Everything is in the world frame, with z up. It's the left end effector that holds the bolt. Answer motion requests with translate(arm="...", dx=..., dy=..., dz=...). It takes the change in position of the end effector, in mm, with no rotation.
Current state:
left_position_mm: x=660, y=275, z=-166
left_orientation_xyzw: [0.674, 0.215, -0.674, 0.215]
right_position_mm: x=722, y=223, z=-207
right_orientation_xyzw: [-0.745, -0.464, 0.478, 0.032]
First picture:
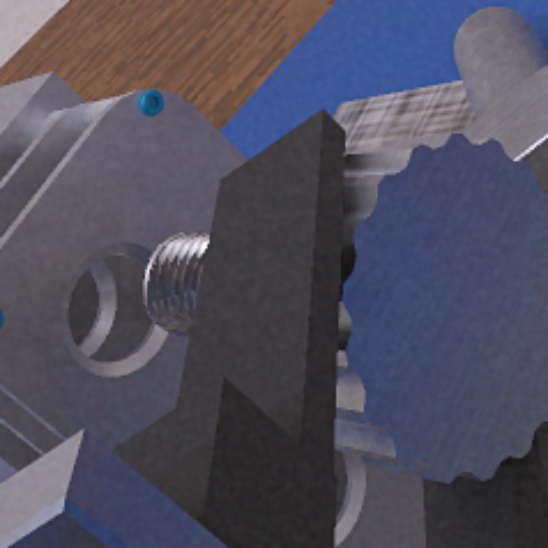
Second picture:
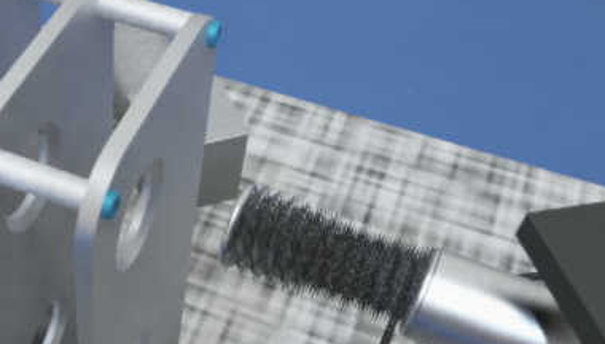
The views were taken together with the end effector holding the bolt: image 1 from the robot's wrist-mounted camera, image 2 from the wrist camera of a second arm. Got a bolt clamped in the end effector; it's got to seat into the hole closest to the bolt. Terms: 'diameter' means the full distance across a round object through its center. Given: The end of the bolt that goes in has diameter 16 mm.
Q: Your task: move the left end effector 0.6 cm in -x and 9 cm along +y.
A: translate(arm="left", dx=-6, dy=90, dz=0)
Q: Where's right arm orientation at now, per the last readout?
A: [-0.745, -0.464, 0.478, 0.032]
